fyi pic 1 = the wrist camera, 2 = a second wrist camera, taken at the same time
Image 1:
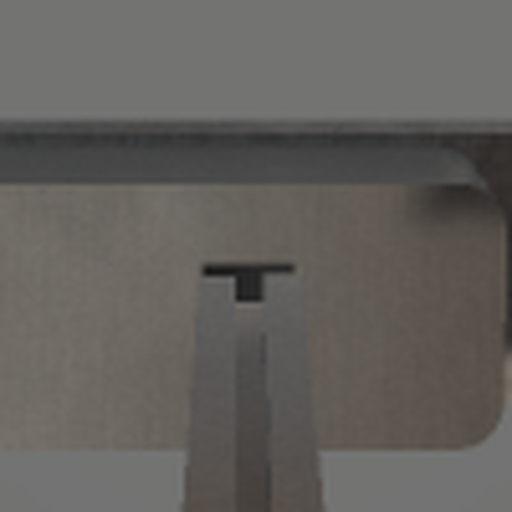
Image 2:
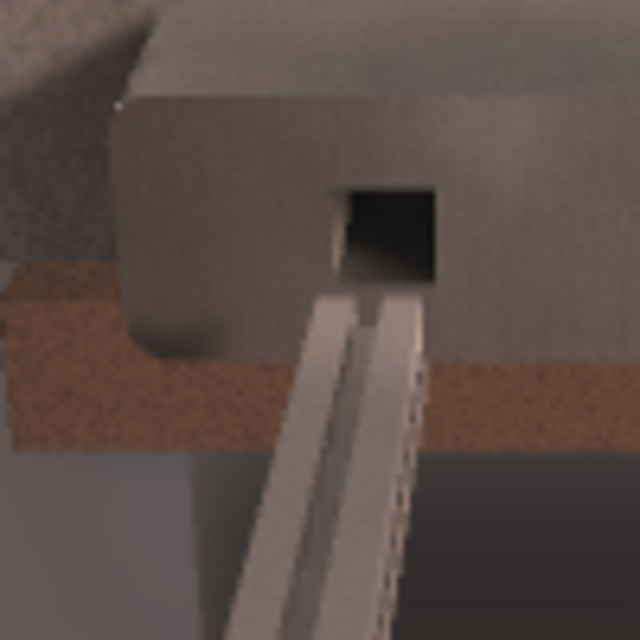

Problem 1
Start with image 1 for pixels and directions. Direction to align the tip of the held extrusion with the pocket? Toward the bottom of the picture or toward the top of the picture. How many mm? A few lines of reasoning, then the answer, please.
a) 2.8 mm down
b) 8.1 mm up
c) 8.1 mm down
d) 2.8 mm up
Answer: Leading end at [249, 324], pocket at [250, 312]
Gap along the axis ≈ 20.6 mm
Pushed straight in, it lands at [249, 286]
Its miss has a component of 25.7 px toward the top of the picture
Scale that way ≈ 9.2 px/mm
Offset = 25.7 / 9.2 = 2.8 mm
Final answer: a
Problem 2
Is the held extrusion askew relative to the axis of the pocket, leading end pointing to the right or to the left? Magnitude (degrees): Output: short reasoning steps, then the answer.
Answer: Leading end at [249, 324]
50 mm back along its center line: [251, 483]
If it were straight, that would be at [247, 448]
The difference has a component of 4.1 px to the right
At about 12.64 px/mm, that's 4.1 / 12.64 = 0.3 mm
Its rear end leans asin(0.3 / 50) = 0° that way
Final answer: 0°
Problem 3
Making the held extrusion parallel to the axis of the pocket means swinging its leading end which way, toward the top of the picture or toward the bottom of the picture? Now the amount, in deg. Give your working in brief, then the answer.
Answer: Leading end at [249, 324]
50 mm back along its center line: [251, 483]
If it were straight, that would be at [247, 448]
The difference has a component of 35.2 px toward the bottom of the picture
At about 12.31 px/mm, that's 35.2 / 12.31 = 2.9 mm
Its rear end leans asin(2.9 / 50) = 3° that way, so its leading end points toward the top of the picture
Final answer: Down, 3°
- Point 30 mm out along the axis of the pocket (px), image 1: [249, 372]
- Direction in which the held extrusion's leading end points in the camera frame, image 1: [-0.01, -0.20, 0.98]
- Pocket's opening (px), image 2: [384, 237]
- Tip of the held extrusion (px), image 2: [371, 346]
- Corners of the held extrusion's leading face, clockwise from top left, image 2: [317, 297], [422, 297], [425, 395], [321, 395]
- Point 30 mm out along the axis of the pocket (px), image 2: [363, 361]
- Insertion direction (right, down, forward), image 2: [0.00, -0.50, 0.87]
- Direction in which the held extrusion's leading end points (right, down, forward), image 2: [0.01, -0.45, 0.89]
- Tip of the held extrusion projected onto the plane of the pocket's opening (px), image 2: [385, 263]
